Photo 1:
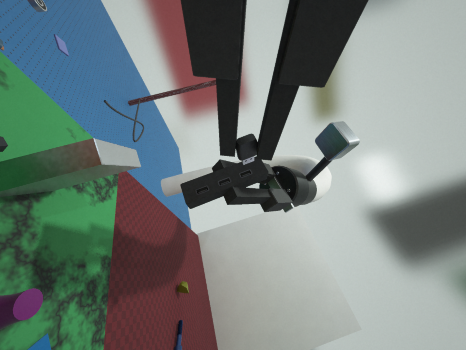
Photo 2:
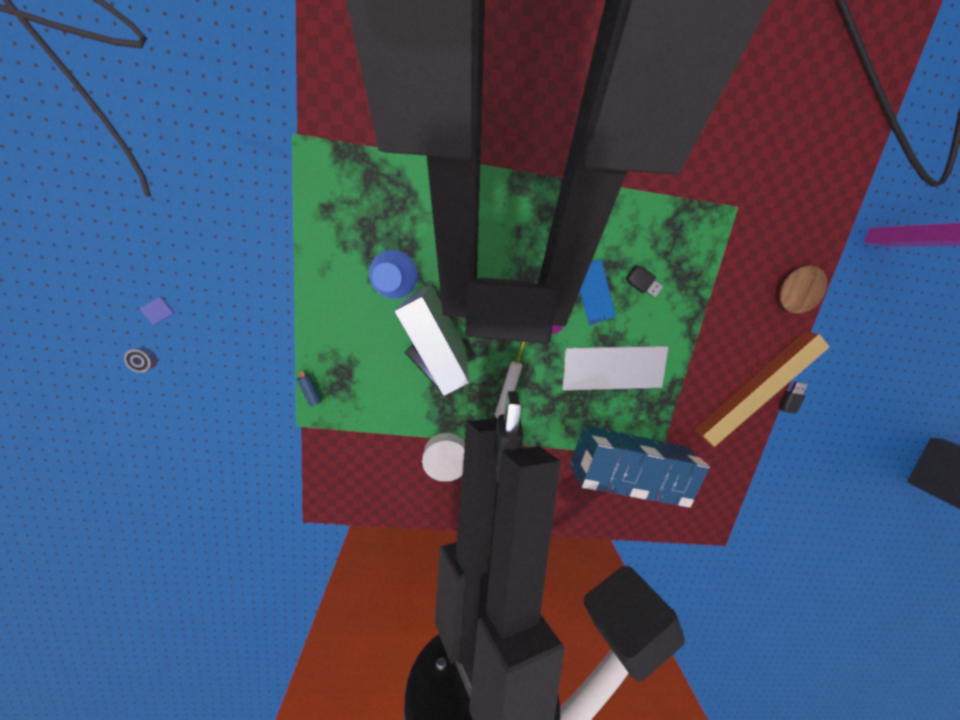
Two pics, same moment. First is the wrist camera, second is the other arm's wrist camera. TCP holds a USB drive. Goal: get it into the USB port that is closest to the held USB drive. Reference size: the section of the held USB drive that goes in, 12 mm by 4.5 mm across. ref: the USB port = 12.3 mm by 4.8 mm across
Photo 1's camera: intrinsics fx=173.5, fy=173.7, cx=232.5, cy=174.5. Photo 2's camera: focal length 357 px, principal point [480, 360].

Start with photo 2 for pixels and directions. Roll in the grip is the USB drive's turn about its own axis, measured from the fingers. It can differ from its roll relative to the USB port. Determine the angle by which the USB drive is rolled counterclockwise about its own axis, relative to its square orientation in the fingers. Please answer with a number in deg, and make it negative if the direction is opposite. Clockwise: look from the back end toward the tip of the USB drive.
26
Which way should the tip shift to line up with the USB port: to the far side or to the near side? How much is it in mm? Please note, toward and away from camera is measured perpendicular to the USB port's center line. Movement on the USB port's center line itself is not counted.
0.5 mm to the far side
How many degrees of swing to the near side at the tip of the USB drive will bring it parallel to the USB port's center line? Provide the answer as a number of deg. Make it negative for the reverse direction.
-6
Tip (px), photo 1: [248, 161]
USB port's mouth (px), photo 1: [245, 173]
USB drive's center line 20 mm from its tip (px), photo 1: [246, 149]
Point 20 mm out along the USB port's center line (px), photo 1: [246, 163]
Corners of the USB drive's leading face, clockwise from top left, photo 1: [241, 161], [252, 157], [254, 160], [243, 165]
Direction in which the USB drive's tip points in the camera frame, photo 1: [0.12, 0.46, 0.88]
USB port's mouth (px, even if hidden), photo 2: [516, 328]
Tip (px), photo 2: [513, 397]
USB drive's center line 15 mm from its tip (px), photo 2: [509, 431]
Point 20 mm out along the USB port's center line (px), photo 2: [511, 380]
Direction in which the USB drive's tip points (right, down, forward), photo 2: [0.08, -0.93, -0.35]
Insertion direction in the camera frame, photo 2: [0.08, -0.97, -0.24]
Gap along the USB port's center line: 26.3 mm
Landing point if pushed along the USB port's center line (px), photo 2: [521, 329]
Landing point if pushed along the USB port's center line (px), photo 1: [246, 174]
